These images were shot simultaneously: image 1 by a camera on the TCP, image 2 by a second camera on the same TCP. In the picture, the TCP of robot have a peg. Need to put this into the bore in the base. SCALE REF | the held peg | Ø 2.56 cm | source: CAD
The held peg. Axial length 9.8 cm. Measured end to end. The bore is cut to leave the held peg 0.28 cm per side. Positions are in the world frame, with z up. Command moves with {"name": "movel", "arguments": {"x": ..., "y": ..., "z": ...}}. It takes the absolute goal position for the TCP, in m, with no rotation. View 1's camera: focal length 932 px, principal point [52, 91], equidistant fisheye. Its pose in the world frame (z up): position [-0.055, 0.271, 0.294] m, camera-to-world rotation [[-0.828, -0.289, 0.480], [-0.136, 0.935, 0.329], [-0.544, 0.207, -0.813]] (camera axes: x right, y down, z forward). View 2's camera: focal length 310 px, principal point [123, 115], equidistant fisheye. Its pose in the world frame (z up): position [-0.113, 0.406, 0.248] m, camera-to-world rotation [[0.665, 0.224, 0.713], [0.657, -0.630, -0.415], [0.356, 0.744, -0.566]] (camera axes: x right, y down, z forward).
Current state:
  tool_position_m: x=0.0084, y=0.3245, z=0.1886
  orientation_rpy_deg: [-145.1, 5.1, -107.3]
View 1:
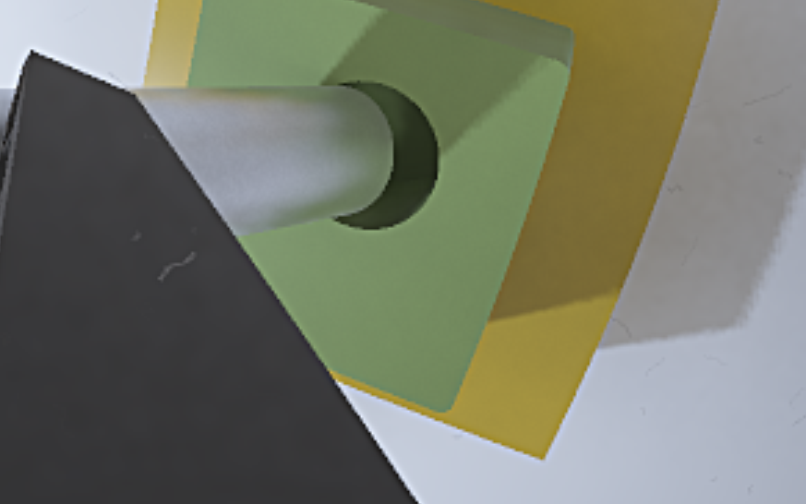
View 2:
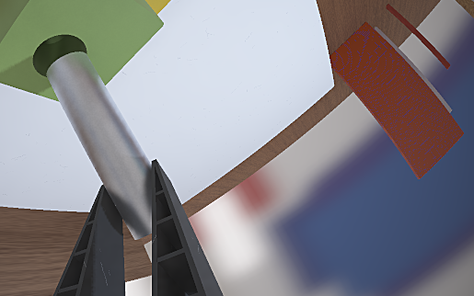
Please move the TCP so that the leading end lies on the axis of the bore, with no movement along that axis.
{"name": "movel", "arguments": {"x": 0.0036, "y": 0.3256, "z": 0.1886}}
